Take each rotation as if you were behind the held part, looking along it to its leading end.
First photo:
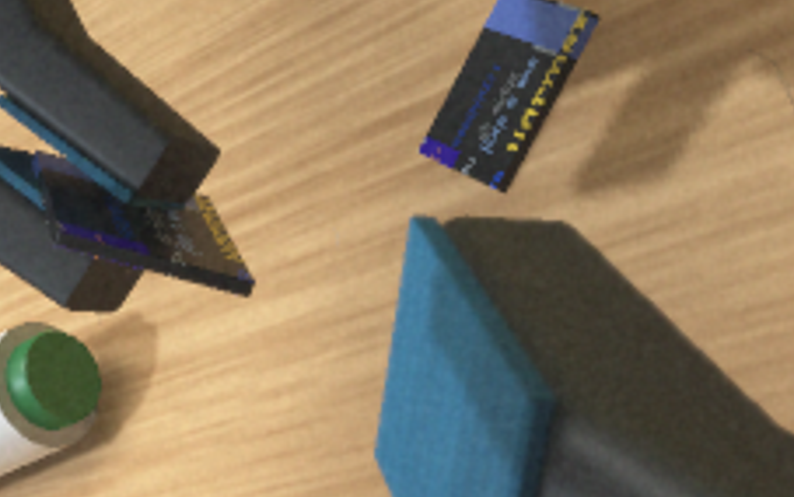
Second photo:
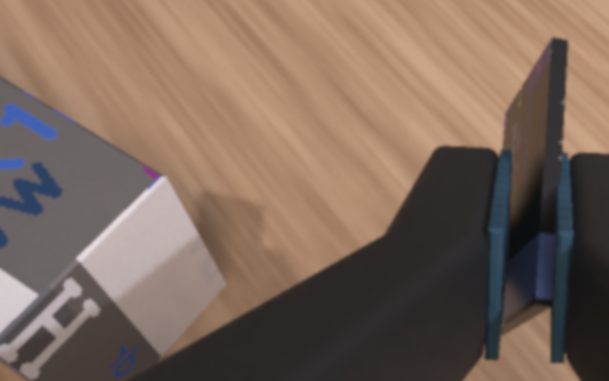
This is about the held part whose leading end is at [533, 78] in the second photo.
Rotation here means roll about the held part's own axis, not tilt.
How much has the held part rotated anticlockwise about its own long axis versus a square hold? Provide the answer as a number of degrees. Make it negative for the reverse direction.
-14
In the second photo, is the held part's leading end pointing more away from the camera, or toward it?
Away
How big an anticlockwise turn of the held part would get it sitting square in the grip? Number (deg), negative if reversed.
14
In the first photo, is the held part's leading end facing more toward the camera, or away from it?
Toward
